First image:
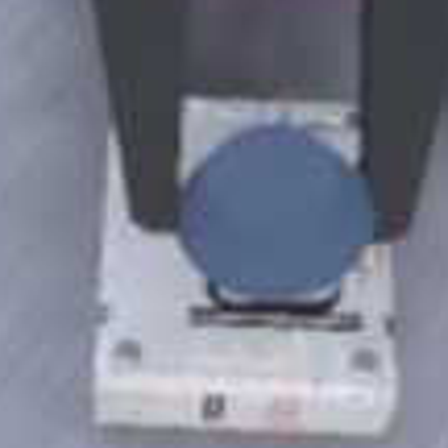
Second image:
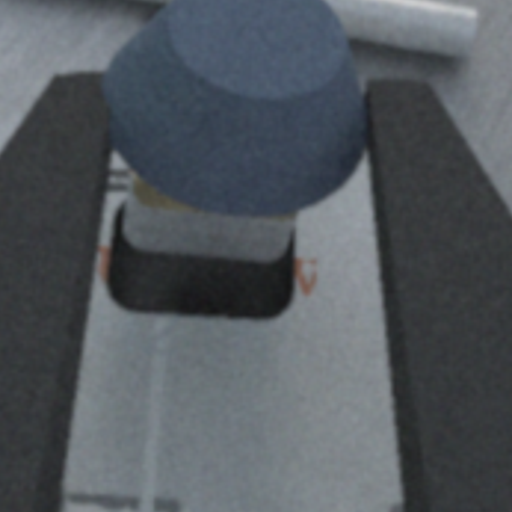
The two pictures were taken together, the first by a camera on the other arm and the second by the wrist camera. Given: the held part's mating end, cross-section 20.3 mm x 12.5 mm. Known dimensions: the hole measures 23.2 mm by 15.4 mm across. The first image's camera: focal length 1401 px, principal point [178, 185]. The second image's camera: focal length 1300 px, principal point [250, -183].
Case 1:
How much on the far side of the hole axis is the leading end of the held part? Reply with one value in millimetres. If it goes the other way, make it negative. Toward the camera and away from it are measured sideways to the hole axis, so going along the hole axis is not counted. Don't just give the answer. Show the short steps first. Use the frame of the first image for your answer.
The first image: leading end at [276, 268], hole at [273, 268]
The second image: leading end at [205, 213], hole at [202, 254]
Let g be the gap along the axis, d the offset away from the first image's camera, and s the offset to the right in the first image
s ≈ 0.5 mm
In the first image it looks 0.2 mm out along the axis: 0.45 g + 0.9 d = 0.2
In the second image it looks 5.0 mm out along the axis: 0.43 g - 0.89 d + 0.14 s = 5.0
Solving: g = 5.9 mm, d = -2.7 mm
So: -2.7

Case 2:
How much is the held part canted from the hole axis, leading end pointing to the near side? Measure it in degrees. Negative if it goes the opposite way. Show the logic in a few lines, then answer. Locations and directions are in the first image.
Leading end at [276, 268]
30 mm back along its center line: [273, 195]
If it were straight, that would be at [294, 182]
The difference has a component of 15.7 px to the near side
At about 5.7 px/mm, that's 15.7 / 5.7 = 2.8 mm
Its rear end leans asin(2.8 / 30) = 5° that way, so its leading end points to the far side
So: -5
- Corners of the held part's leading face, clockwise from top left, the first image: [220, 237], [332, 235], [334, 300], [220, 302]
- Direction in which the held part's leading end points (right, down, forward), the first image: [0.08, 0.43, 0.90]
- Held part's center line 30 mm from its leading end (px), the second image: [247, 69]
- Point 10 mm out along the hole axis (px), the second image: [205, 217]
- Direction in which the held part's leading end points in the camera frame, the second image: [-0.18, 0.73, 0.66]
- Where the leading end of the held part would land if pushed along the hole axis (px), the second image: [203, 234]
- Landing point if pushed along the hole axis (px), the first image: [273, 283]

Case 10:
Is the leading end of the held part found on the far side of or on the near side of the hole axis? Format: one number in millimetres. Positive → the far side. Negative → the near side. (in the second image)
2.8

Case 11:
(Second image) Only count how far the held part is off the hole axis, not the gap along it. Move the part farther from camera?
No

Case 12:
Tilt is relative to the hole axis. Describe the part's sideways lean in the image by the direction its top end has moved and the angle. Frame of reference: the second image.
Right, 6°

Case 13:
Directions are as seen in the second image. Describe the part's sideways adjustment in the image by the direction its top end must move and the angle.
Left, 6°
